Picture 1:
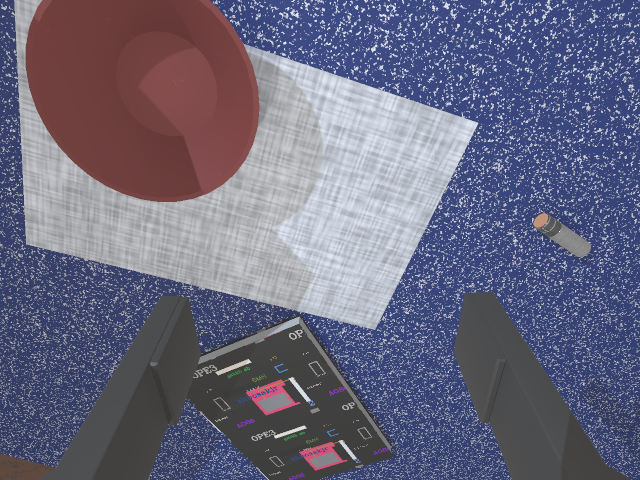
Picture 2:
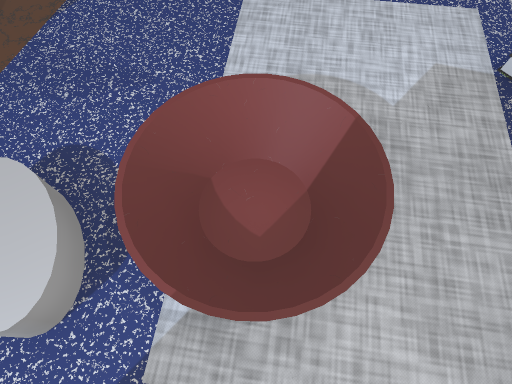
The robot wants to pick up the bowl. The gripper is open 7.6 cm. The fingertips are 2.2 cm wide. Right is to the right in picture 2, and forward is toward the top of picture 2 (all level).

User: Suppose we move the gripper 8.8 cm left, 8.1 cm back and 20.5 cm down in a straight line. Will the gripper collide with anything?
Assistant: Yes.
